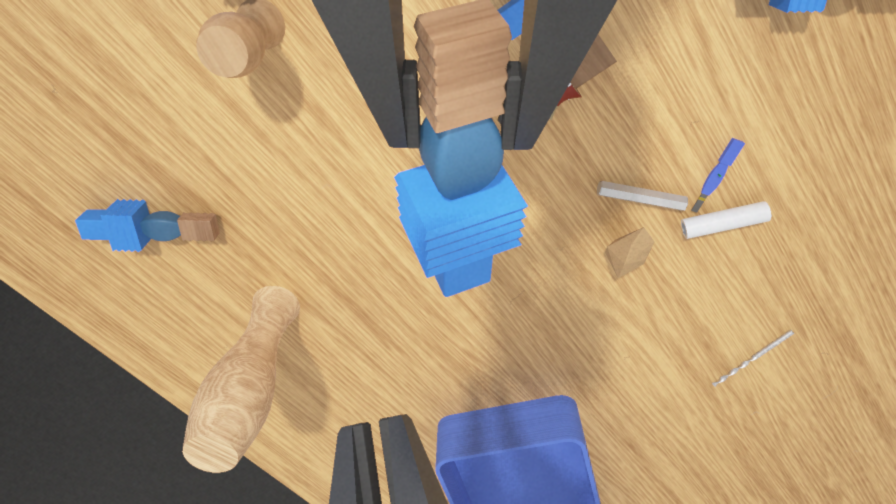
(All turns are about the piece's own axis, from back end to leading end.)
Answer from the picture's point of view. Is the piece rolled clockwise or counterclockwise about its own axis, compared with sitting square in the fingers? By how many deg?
Counterclockwise, 24°
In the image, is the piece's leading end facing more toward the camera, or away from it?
Away
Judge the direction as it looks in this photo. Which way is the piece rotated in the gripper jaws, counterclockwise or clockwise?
Counterclockwise
